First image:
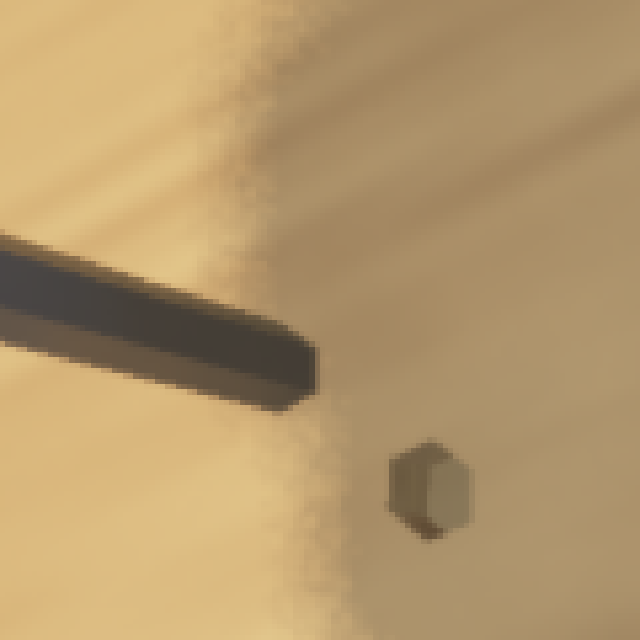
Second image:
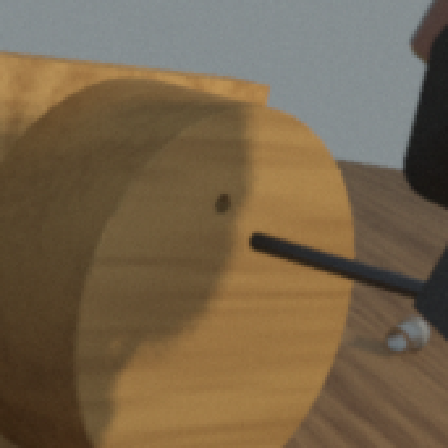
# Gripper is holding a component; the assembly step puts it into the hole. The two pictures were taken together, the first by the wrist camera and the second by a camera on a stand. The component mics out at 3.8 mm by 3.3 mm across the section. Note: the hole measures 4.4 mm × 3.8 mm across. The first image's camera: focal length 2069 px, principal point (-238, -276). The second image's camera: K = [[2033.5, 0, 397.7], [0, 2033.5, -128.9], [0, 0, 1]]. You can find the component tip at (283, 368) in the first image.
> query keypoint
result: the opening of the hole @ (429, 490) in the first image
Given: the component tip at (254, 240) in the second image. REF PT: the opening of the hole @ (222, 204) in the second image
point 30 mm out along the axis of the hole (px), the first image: (98, 418)
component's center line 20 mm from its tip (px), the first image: (47, 301)
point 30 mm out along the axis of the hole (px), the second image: (341, 238)
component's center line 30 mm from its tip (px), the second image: (376, 277)
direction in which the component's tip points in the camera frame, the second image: [-0.78, -0.11, 0.62]
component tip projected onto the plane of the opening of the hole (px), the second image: (221, 230)
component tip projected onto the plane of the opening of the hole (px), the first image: (363, 391)
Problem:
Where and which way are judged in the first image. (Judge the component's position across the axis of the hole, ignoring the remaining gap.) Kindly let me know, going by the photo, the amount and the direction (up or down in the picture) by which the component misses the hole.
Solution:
Up, 3.5 mm
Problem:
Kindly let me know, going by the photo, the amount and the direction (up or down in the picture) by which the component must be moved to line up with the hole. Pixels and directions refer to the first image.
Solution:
Down, 3.5 mm
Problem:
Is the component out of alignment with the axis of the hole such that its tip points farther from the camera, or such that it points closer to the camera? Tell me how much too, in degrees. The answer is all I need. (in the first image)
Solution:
0°
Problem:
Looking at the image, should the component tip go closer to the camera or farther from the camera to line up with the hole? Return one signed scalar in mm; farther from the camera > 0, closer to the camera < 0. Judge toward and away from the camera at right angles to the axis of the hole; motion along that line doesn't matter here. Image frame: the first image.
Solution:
-3.8
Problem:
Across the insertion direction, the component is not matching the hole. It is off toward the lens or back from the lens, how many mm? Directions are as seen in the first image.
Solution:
Back from the lens, 3.8 mm.
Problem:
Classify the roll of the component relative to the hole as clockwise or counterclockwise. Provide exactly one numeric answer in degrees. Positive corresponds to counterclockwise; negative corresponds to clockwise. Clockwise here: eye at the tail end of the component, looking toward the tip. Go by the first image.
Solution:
3
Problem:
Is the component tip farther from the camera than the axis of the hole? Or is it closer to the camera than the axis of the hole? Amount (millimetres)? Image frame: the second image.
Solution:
farther, 1.8 mm
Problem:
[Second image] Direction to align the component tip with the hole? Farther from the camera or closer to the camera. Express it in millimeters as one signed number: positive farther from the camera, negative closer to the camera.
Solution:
-1.8
